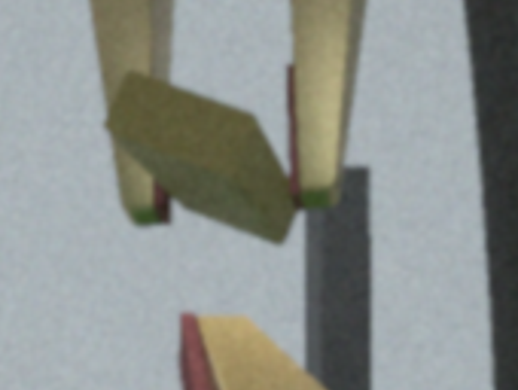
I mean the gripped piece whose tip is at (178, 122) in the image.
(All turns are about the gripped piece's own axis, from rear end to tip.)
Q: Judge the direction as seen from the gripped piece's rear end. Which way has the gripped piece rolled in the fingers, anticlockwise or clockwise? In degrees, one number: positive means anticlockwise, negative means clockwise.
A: 27
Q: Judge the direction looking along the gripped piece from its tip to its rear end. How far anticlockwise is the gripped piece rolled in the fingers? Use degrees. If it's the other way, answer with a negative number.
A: -27
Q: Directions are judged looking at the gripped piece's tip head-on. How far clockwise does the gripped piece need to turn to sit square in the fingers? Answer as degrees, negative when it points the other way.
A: -27
